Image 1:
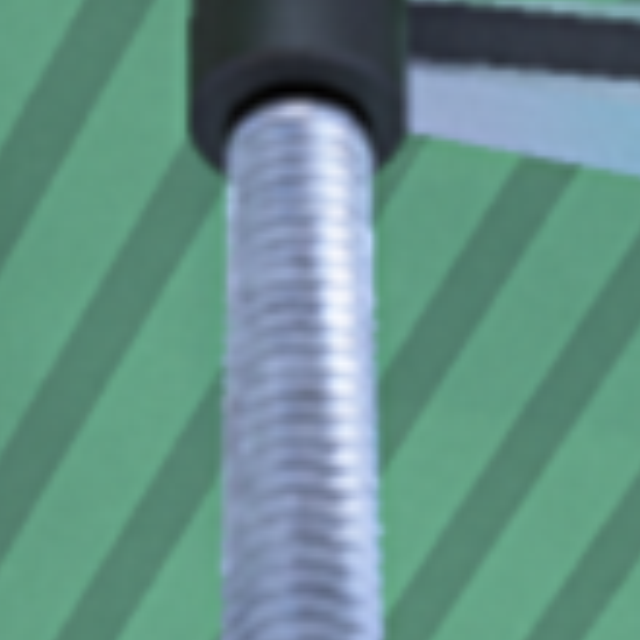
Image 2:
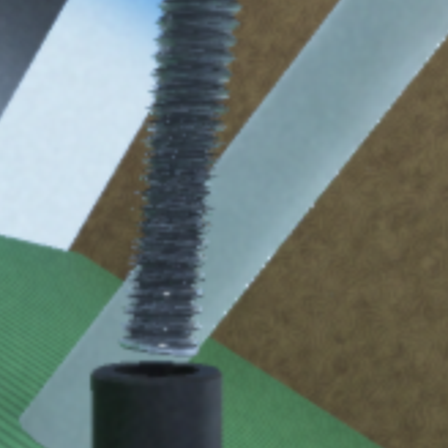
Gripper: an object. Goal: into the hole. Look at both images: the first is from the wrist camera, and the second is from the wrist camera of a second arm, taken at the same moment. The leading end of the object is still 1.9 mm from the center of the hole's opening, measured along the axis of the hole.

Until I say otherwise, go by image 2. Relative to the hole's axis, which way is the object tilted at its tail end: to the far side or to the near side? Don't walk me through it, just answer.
far side
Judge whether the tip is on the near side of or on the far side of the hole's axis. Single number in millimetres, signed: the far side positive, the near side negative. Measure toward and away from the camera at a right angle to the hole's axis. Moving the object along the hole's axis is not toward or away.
0.0
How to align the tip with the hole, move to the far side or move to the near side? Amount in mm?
0.0 mm
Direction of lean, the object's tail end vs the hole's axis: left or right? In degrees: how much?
right, 6.8°
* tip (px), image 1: (298, 153)
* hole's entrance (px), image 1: (298, 128)
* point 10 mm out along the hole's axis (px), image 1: (299, 268)
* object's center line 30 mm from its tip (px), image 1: (301, 568)
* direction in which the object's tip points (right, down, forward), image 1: [0.00, -0.78, 0.63]
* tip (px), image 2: (157, 350)
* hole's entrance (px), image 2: (156, 369)
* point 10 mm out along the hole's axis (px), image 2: (157, 265)
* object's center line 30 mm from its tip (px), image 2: (196, 32)
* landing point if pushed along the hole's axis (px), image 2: (157, 369)
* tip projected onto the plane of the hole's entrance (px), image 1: (298, 127)
